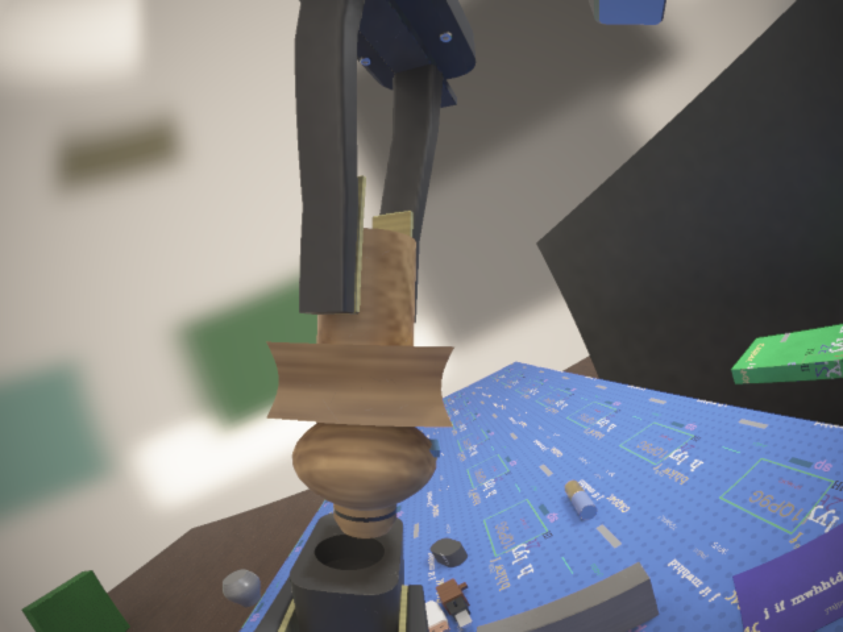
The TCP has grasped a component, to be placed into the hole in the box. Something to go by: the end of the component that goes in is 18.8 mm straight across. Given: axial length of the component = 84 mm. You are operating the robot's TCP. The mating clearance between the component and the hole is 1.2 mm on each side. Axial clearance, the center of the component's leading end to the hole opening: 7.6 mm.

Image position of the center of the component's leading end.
(365, 526)

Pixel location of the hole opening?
(349, 550)

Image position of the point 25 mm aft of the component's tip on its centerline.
(364, 449)

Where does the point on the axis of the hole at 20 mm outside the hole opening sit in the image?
(345, 493)

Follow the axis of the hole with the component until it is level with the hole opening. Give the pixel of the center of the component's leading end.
(366, 547)

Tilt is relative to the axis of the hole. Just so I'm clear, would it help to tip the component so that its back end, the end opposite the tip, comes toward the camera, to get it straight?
Yes

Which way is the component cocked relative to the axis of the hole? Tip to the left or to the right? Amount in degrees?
1° left

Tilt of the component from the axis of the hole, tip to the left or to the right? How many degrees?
1° left

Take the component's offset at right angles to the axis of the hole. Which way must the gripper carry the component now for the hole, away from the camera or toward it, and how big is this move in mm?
Toward the camera, 1.9 mm.

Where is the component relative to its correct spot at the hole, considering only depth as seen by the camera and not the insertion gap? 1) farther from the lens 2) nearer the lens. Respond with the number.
1
